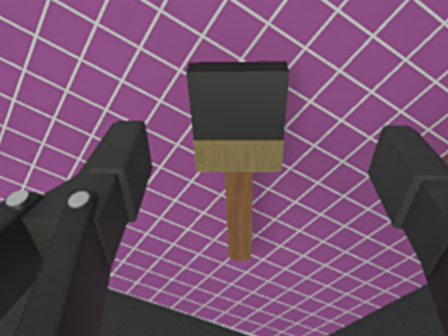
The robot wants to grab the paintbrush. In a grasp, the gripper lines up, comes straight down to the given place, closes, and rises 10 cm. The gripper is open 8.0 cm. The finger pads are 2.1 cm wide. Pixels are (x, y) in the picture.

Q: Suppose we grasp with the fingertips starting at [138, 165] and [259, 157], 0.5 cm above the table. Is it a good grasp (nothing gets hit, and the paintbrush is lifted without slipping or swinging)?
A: No.
